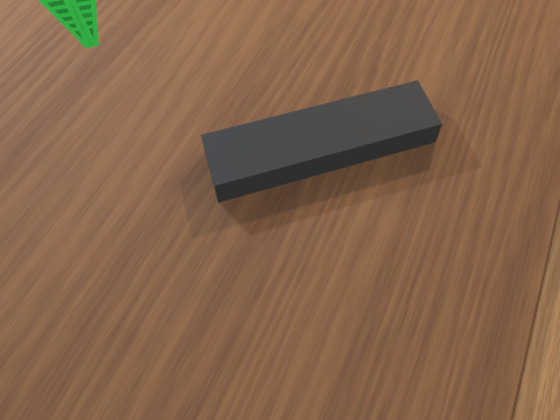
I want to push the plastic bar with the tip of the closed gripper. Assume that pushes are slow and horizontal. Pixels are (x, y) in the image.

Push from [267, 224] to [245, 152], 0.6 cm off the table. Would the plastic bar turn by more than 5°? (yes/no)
yes
